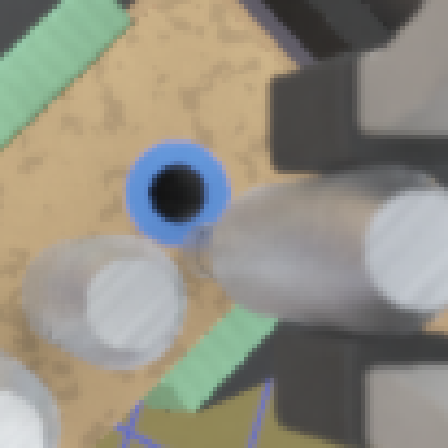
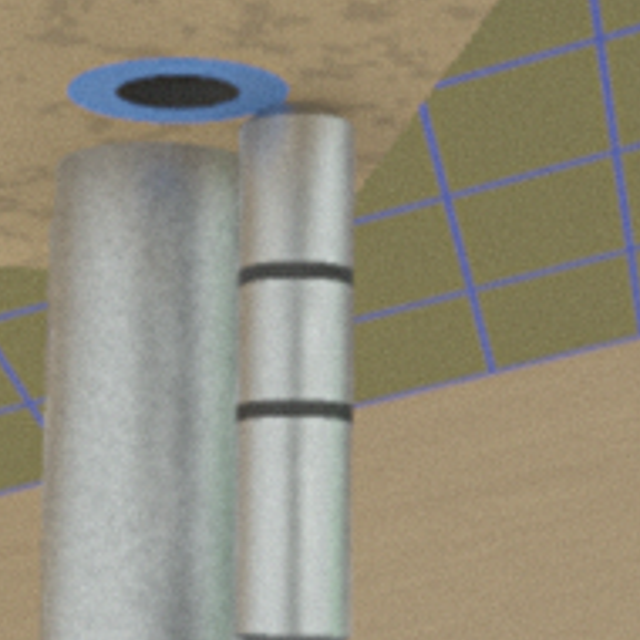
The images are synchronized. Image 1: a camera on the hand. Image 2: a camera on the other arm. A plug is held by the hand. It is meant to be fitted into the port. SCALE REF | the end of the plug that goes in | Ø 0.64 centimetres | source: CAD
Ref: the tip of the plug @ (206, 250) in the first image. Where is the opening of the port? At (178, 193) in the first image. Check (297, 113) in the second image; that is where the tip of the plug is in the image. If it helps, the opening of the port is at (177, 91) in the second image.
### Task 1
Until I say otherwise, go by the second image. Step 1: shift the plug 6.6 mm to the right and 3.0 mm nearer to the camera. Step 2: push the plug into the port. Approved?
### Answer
Not yet. That move goes the wrong way. Shift the plug 6.6 mm to the left and 3.0 mm nearer to the camera. Then push it straight in.
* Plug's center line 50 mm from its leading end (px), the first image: (342, 250)
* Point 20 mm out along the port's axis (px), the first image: (217, 184)
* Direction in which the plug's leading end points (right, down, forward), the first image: [-0.17, 0.01, 0.99]
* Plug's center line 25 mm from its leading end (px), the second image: (292, 561)
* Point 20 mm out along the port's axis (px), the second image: (170, 455)
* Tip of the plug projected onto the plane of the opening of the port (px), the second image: (297, 106)
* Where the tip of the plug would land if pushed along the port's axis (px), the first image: (205, 250)
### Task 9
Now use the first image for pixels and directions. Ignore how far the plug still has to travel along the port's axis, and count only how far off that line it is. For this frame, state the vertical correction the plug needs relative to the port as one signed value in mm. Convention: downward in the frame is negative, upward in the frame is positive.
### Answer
+6.5 mm
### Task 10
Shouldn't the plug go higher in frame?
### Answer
Yes
